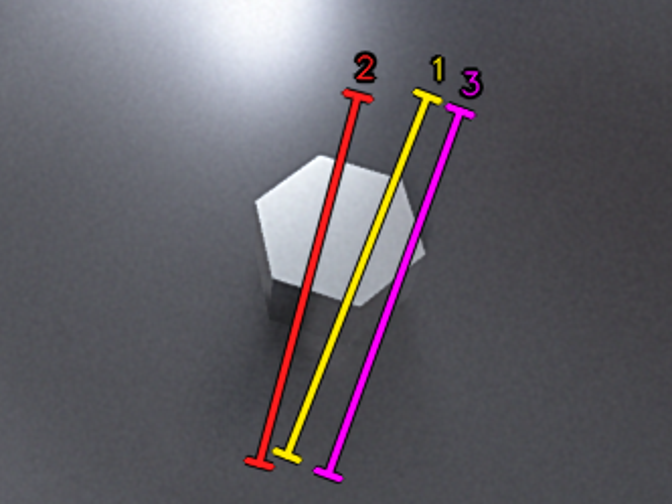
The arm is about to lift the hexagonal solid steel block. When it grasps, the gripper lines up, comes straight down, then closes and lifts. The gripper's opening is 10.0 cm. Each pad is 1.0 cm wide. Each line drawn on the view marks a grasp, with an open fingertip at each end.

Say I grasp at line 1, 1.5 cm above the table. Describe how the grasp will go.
It's held firmly, and lifts cleanly.
